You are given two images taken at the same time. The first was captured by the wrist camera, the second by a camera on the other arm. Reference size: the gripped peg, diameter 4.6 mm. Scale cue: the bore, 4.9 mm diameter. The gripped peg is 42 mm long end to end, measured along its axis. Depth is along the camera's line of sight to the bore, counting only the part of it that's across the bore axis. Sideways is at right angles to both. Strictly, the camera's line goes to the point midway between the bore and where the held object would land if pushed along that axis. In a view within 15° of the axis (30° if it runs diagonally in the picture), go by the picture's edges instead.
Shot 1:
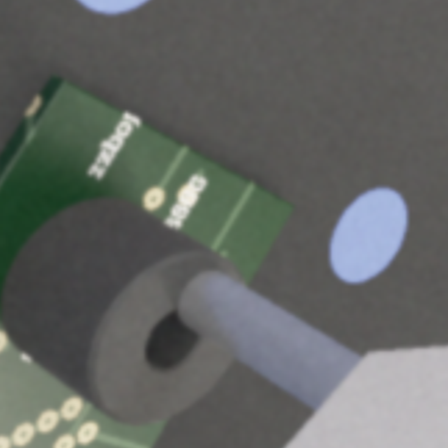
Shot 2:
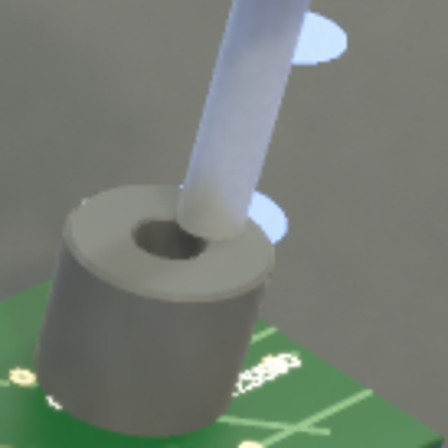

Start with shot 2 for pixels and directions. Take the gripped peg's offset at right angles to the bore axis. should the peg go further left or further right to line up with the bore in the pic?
further left

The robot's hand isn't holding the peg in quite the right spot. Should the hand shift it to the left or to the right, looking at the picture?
It should shift it to the left.

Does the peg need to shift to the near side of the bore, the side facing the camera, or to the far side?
near

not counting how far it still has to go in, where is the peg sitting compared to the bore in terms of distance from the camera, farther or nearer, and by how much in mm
farther, 2.8 mm

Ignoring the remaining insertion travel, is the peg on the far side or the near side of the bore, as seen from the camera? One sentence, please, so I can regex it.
It is on the far side.
